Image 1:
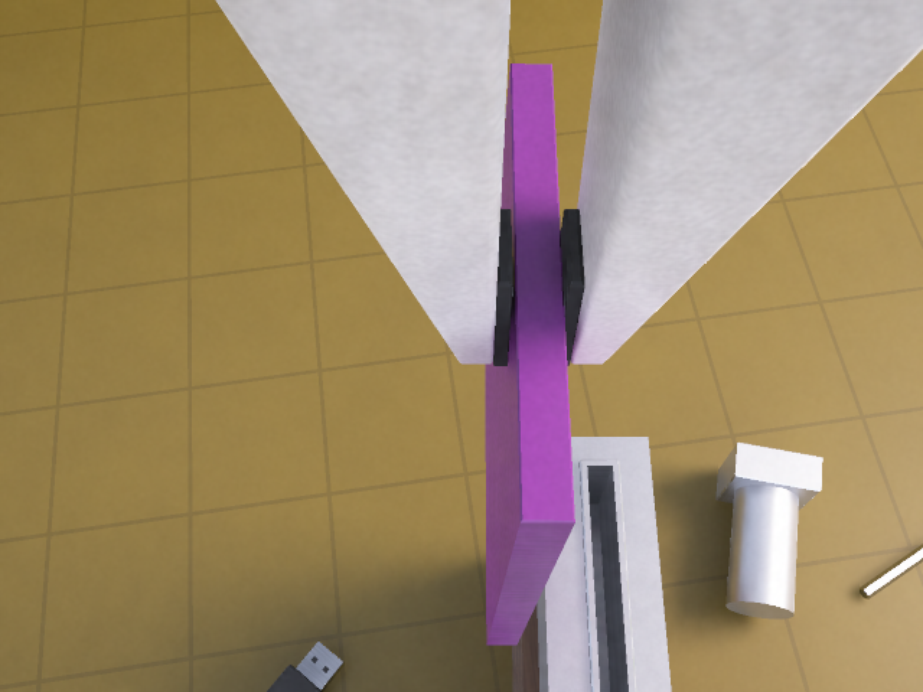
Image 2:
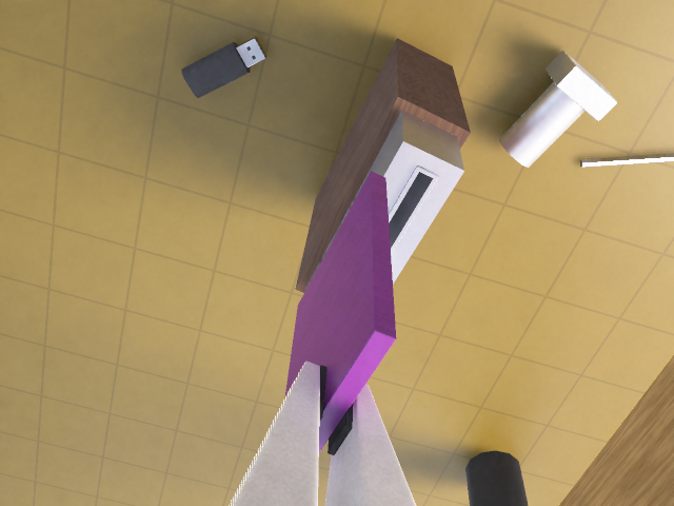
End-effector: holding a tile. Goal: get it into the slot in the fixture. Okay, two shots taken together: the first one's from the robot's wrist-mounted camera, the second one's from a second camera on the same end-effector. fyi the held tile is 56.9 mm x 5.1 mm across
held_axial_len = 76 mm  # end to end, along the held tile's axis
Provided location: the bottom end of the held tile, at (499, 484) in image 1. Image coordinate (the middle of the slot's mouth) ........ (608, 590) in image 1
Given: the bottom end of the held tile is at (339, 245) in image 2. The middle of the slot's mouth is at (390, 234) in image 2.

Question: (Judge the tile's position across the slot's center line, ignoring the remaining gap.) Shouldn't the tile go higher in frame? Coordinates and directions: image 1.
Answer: No
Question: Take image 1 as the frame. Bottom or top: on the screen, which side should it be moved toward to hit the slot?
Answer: bottom
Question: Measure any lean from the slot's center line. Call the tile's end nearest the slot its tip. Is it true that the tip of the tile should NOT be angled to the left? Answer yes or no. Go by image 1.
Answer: yes
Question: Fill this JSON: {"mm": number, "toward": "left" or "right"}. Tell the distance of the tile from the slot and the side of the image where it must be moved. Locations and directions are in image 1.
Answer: {"mm": 24, "toward": "right"}
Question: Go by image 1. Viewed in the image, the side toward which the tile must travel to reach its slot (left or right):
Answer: Right
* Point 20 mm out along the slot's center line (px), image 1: (620, 569)
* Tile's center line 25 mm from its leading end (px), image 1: (508, 434)
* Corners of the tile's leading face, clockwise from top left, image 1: (485, 345), (511, 346), (516, 645), (486, 645)
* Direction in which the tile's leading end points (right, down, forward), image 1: [-0.03, 0.45, 0.89]
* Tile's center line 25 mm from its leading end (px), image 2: (336, 290)
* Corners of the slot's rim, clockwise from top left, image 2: (419, 171), (433, 178), (365, 290), (352, 284)
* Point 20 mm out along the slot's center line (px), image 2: (390, 261)
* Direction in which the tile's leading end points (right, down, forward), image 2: [0.02, -0.54, 0.84]
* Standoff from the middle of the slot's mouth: 43 mm
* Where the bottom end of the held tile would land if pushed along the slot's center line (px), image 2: (347, 187)
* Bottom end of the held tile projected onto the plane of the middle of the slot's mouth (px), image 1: (497, 543)
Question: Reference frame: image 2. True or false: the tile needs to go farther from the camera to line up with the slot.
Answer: True
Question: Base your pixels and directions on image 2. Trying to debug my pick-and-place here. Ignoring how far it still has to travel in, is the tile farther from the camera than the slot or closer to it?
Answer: Closer
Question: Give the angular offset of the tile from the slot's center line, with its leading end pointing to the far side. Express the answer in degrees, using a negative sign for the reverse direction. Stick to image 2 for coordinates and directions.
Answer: -1
